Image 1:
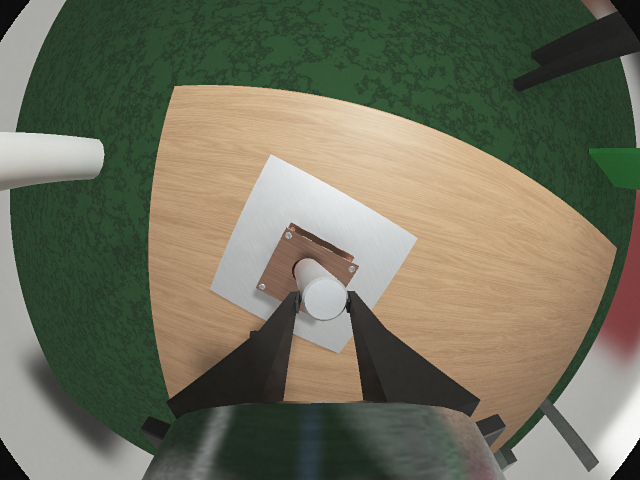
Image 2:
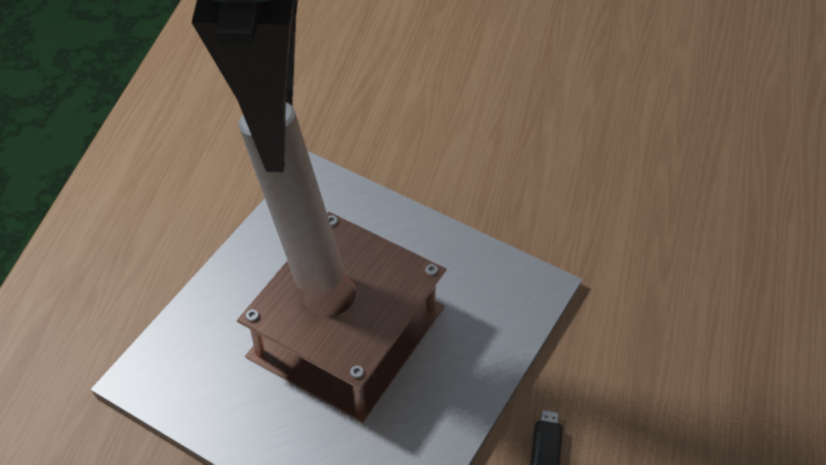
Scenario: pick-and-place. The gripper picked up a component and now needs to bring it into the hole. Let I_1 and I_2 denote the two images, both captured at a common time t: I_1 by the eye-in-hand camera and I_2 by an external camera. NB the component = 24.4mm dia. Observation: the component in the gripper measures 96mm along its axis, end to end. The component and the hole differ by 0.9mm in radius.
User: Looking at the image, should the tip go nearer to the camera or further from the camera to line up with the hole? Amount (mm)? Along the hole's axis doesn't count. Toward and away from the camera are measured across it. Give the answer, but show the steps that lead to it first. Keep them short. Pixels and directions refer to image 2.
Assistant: Image 2: tip at (320, 276), hole at (329, 293)
Image 1: tip at (307, 271), hole at (305, 271)
Let g be the gap along the axis, d the offset away from image 2's camera, and s the offset to the right in image 2
s ≈ -3.4 mm
In image 2 it looks 8.7 mm out along the axis: 0.57 g + 0.82 d = 8.7
In image 1 it looks 2.0 mm across the axis (right is positive): 0.93 d + 0.37 s = 2.0
Solving: g = 10.2 mm, d = 3.5 mm
Answer: 3.5 mm nearer
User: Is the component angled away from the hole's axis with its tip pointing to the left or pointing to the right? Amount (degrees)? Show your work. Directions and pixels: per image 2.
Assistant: Tip at (320, 276)
50 mm back along its center line: (293, 198)
If it were straight, that would be at (312, 210)
The difference has a component of 17.9 px to the left
At about 2.26 px/mm, that's 17.9 / 2.26 = 7.9 mm
Its back end leans asin(7.9 / 50) = 9° that way, so its tip points to the right
Answer: 9 deg right
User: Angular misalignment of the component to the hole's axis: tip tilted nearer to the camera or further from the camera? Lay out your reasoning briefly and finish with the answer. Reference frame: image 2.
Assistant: If it were straight, the component would be seen about 36° from end-on
It's seen about 48° from end-on
Its back end leans 48 - 36 = 12° further from the camera, so its tip points nearer to the camera
Answer: nearer
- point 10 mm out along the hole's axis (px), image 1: (304, 275)
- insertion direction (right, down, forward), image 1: [0.01, -0.21, 0.98]
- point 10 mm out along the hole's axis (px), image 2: (328, 281)
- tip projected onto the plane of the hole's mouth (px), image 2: (321, 288)
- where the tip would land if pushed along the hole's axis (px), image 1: (308, 267)
